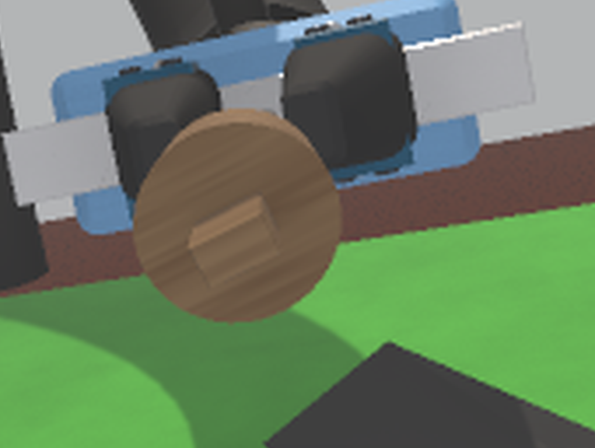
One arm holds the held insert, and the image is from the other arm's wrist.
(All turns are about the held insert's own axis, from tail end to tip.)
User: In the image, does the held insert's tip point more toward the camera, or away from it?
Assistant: Toward
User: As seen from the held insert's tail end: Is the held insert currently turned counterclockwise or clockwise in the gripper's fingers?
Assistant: Clockwise
